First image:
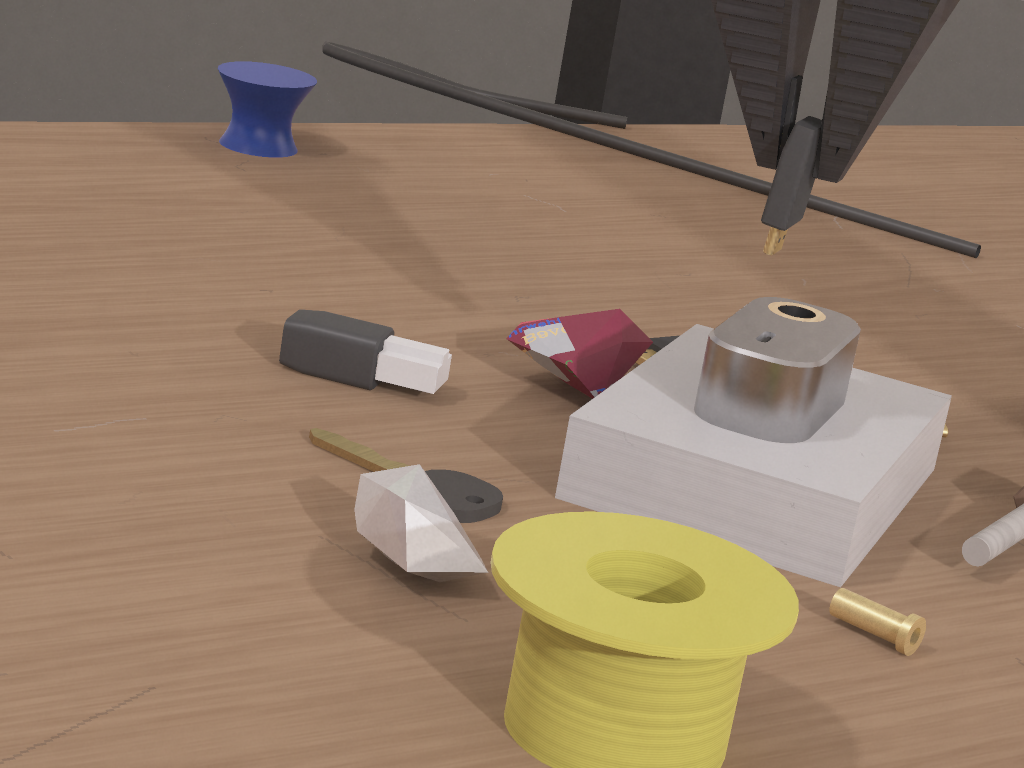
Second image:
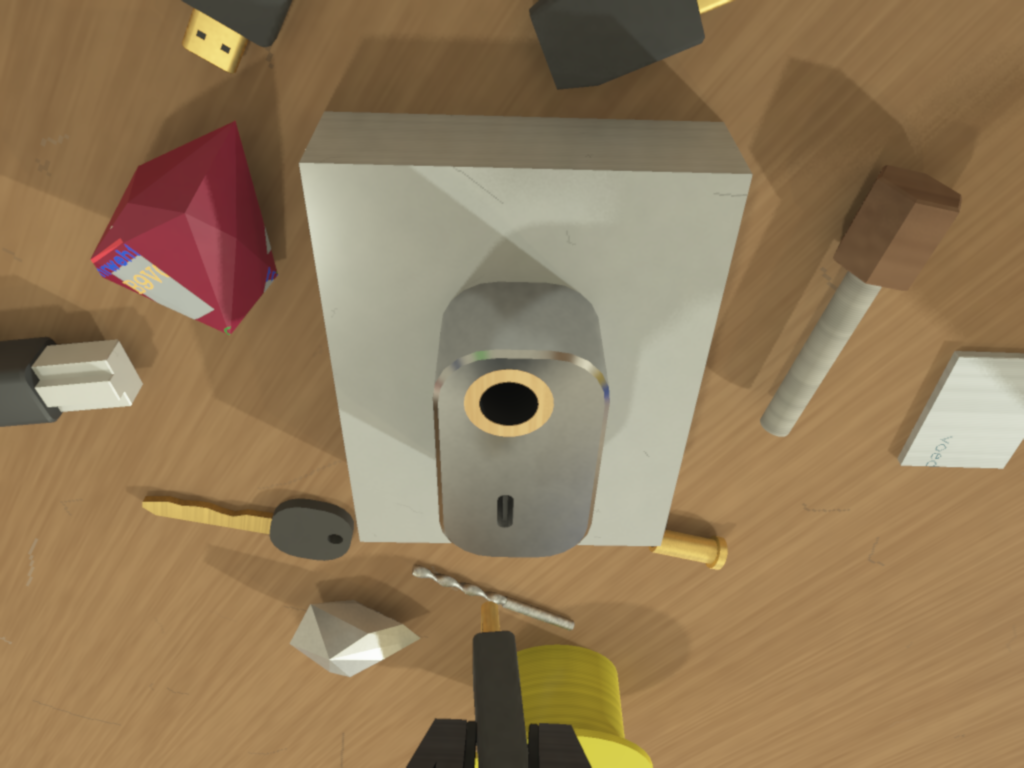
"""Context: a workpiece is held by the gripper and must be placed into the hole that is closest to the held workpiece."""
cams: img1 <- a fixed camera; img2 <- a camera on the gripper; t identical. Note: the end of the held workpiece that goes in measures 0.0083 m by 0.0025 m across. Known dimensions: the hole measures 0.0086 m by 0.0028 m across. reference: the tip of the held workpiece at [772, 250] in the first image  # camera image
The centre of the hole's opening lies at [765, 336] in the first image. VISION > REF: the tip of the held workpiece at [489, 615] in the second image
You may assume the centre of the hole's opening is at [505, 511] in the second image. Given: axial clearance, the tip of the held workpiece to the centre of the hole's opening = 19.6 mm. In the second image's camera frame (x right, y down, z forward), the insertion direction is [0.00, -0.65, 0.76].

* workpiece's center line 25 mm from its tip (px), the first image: [805, 143]
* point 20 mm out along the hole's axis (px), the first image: [783, 250]
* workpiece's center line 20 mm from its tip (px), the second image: [500, 748]
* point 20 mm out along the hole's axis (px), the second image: [504, 614]
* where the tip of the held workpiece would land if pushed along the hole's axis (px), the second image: [491, 515]
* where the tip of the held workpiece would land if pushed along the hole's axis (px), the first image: [754, 335]

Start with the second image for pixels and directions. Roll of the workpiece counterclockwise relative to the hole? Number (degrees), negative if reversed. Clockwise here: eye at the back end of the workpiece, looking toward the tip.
0.0

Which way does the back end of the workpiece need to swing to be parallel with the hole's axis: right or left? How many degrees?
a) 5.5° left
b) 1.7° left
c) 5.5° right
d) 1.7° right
a

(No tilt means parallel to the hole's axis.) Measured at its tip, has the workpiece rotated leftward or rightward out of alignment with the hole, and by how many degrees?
Leftward, 5.5°

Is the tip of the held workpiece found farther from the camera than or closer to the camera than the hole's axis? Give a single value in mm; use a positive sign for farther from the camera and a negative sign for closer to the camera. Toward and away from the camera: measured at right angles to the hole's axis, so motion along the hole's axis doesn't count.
1.0

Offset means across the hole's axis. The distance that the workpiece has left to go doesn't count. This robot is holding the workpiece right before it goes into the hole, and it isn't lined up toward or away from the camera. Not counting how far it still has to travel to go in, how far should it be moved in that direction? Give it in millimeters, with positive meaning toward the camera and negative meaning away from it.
+1.0 mm

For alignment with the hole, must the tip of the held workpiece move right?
yes
